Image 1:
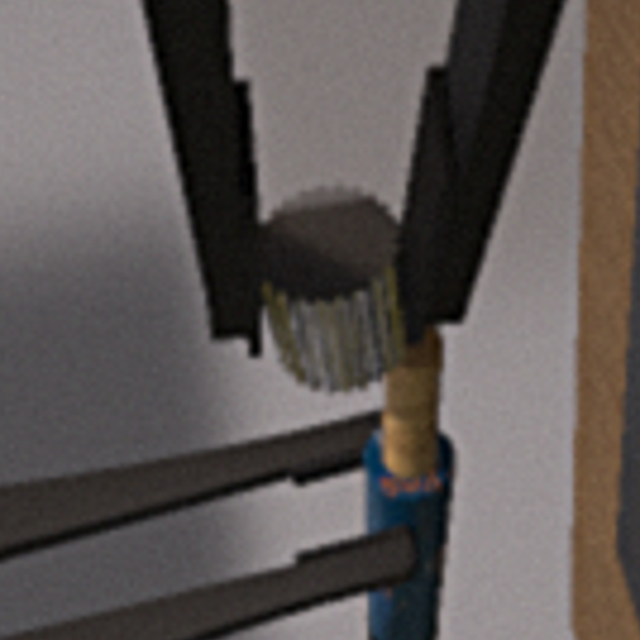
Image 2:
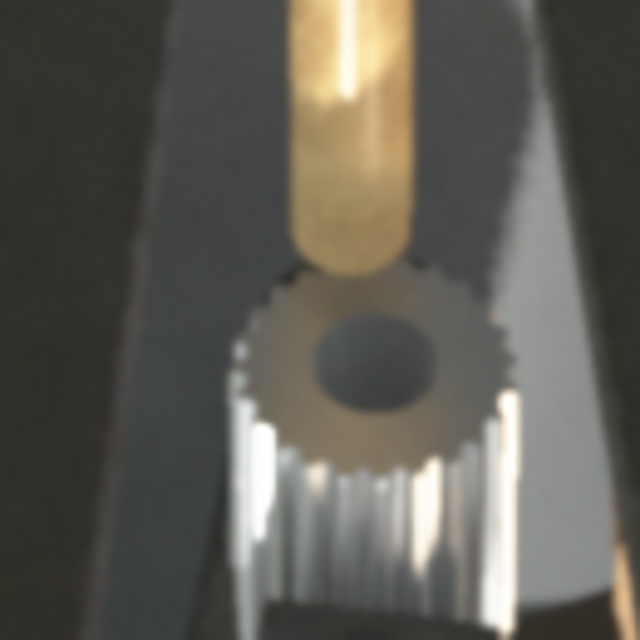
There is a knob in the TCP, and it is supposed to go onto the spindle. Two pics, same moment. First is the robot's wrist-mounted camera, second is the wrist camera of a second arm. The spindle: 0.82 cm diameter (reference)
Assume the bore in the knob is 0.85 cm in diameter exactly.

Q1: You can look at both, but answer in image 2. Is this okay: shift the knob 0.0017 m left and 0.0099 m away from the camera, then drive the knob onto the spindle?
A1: Not yet. Swing the knob's back end 5° away from the camera, pivoting on its leading end. Then make that move, and slide it straight on.
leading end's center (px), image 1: (342, 337)
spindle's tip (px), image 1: (415, 345)
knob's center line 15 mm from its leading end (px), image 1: (328, 265)
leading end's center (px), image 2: (375, 362)
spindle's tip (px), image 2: (351, 225)
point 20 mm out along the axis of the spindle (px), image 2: (350, 442)
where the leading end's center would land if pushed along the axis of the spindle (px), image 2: (375, 347)
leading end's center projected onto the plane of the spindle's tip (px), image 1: (343, 343)

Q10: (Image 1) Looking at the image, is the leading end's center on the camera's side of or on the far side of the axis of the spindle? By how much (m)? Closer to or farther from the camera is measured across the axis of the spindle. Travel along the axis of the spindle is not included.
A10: far side, 0.0005 m
